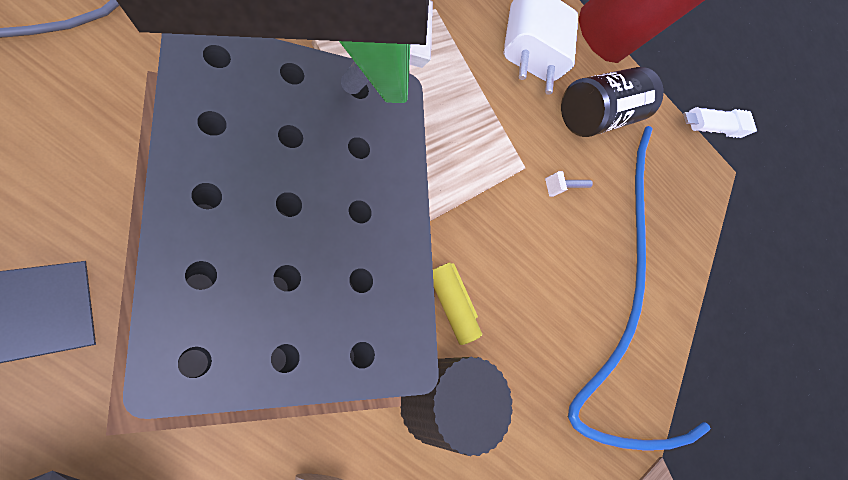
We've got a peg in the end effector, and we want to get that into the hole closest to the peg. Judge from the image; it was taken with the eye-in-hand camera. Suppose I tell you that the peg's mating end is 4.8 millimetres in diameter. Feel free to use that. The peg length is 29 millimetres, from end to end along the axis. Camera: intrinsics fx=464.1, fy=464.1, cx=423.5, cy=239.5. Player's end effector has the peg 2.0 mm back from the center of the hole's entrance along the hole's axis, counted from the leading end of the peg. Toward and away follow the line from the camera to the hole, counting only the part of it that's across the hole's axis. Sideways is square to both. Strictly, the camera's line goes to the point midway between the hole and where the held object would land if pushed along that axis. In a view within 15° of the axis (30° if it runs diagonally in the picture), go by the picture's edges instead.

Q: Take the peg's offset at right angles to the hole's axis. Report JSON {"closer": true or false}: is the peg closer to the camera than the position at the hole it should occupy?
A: {"closer": true}
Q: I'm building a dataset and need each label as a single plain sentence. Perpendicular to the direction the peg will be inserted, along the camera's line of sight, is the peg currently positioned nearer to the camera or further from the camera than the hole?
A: It is positioned nearer to the camera.
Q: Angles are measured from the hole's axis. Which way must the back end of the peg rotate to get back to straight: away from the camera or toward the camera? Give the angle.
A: Away from the camera, 9°
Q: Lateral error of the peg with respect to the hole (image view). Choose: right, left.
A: Left
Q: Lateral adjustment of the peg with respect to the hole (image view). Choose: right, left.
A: Right
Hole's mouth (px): (358, 88)
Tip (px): (350, 84)
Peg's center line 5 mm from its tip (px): (358, 75)
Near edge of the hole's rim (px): (353, 96)
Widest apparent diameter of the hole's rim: 23 px
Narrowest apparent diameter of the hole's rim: 18 px
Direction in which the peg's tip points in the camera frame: [-0.45, 0.07, 0.89]
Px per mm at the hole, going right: 4.5
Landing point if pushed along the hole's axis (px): (348, 89)
